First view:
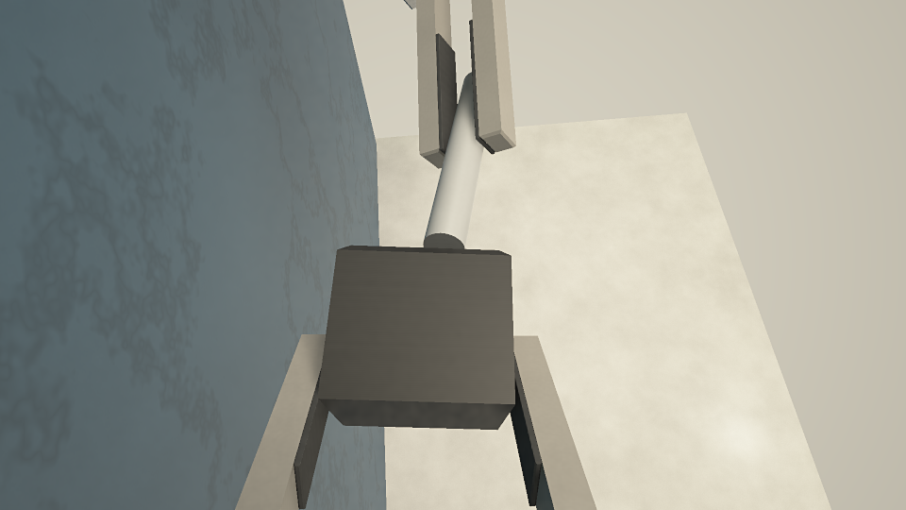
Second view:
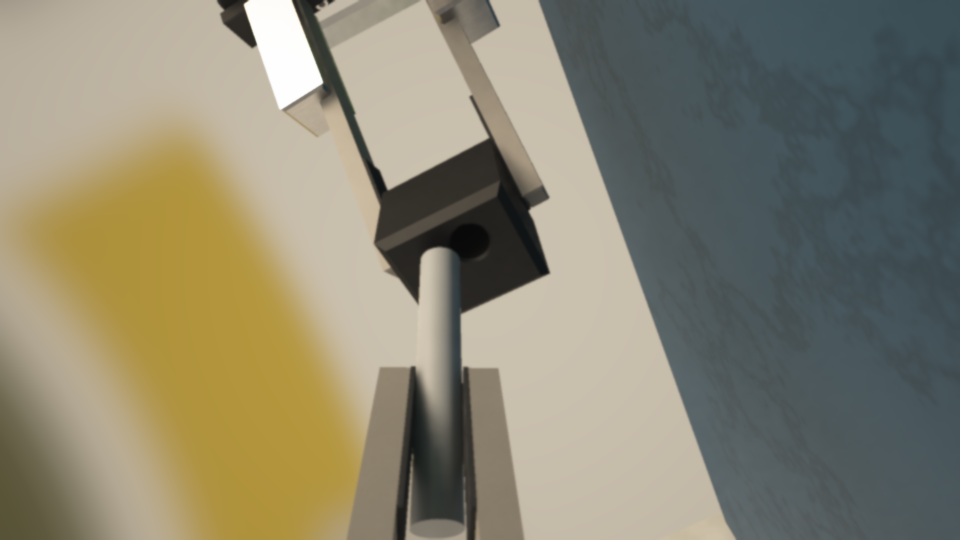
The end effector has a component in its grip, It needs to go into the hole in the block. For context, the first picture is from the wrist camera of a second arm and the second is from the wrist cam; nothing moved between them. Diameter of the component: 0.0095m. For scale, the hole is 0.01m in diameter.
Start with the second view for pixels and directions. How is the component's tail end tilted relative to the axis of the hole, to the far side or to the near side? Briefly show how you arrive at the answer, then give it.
Tip at [440, 261]
50 mm back along its center line: [438, 457]
If it were straight, that would be at [443, 416]
The difference has a component of 48.5 px to the far side
At about 3.86 px/mm, that's 48.5 / 3.86 = 12.6 mm
Its tail end leans asin(12.6 / 50) = 15° that way, so its tip points to the near side
Answer: Far side
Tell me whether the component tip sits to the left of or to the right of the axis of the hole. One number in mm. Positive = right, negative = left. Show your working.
Tip at [440, 261], hole at [469, 243]
Gap along the axis ≈ 3.9 mm
Pushed straight in, it lands at [440, 253]
Its miss has a component of 30.2 px left
Scale that way ≈ 4.03 px/mm
Offset = 30.2 / 4.03 = 7.5 mm
Answer: -7.5
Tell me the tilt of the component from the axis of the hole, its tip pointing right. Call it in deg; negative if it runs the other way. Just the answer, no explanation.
2
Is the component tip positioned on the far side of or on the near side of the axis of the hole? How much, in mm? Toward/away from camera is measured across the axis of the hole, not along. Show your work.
The second view: tip at [440, 261], hole at [469, 243]
The first view: tip at [443, 247], hole at [408, 263]
Let g be the gap along the axis, d the offset away from the second view's camera, and s the offset to the right in the second view
s ≈ -7.5 mm
In the second view it looks 3.7 mm out along the axis: 0.5 g + 0.86 d + 0.05 s = 3.7
In the first view it looks 4.2 mm out along the axis: 0.91 g - 0.37 d - 0.21 s = 4.2
Solving: g = 3.9 mm, d = 2.5 mm
Answer: Far side, 2.5 mm
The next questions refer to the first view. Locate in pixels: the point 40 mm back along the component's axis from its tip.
[468, 133]
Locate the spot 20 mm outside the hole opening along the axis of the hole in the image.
[413, 187]
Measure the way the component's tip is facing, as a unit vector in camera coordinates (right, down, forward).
[-0.15, 0.77, -0.62]
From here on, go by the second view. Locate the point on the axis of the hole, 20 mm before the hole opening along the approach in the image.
[474, 288]
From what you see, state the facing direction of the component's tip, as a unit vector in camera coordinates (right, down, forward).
[-0.04, -0.73, 0.68]
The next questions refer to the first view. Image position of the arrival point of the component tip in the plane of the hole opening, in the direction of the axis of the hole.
[443, 262]
